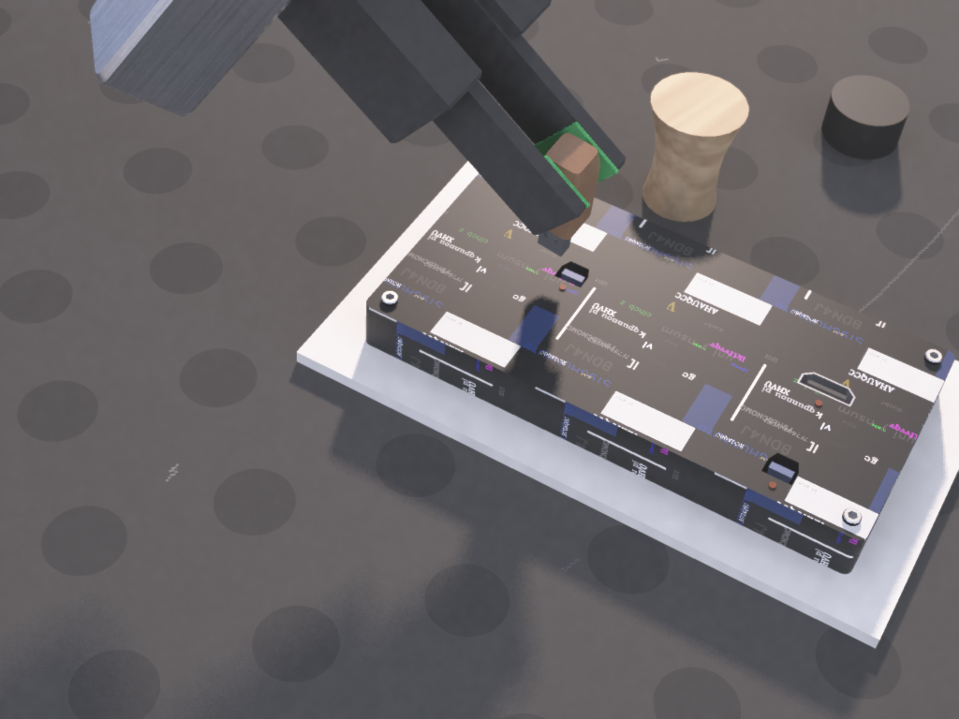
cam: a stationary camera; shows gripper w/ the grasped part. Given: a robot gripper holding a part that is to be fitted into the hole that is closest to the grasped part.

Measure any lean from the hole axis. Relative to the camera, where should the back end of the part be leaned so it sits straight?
Away from the camera
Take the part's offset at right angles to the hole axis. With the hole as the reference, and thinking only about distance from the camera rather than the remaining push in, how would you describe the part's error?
Further from the camera than the target
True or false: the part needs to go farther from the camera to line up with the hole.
False
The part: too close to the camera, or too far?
Too far
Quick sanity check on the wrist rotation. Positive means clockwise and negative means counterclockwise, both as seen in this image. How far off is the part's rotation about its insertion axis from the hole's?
4°
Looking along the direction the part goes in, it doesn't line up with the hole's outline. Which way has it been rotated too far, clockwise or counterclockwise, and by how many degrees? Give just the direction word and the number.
clockwise 4
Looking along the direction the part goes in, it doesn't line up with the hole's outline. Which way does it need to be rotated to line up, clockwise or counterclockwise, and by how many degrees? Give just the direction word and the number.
counterclockwise 4
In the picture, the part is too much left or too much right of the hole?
Too much left
